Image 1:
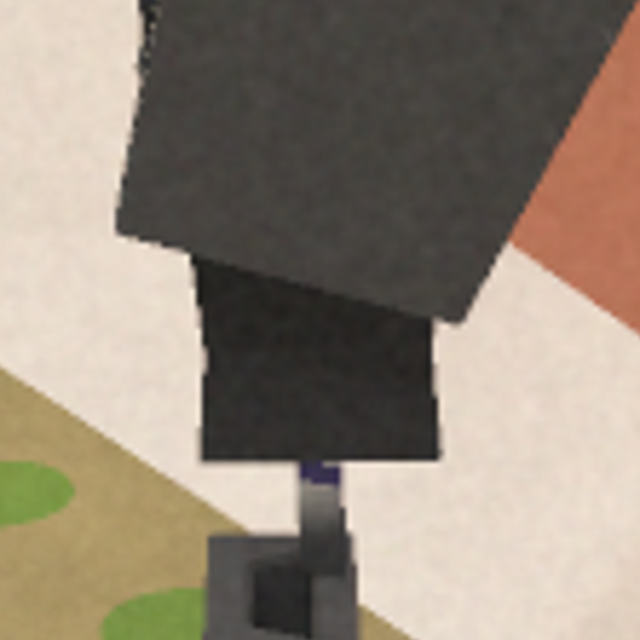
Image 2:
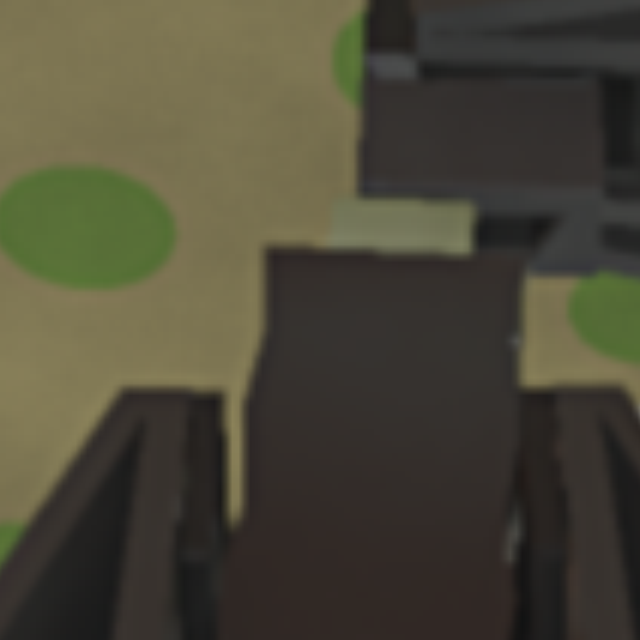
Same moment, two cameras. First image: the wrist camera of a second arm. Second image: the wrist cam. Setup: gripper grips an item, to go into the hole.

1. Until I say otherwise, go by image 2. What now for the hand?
Tilt the item's rear end 2° to the right, pivoting on its tip. Shift the item 4.6 mm to the right and 2.2 mm further from the camera. Then slide it straight in.
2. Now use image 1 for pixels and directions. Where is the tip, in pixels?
(321, 548)
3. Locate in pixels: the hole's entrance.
(281, 592)
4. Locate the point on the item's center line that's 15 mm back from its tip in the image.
(316, 291)
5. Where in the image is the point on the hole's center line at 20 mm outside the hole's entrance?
(279, 242)
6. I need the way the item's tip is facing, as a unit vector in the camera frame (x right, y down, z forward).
[0.02, 0.92, 0.40]
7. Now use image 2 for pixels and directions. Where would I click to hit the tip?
(403, 212)
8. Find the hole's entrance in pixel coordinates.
(478, 235)
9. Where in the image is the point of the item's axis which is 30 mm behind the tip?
(369, 635)
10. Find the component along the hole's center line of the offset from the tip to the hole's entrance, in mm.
0.3 mm
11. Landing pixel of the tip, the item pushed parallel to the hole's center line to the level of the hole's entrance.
(403, 209)
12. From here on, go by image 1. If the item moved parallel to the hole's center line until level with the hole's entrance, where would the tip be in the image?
(321, 552)
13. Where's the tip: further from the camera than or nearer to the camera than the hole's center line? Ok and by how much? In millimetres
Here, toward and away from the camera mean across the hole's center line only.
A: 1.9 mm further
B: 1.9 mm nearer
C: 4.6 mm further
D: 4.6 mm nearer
C
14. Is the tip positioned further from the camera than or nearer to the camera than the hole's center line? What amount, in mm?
Further, 4.6 mm
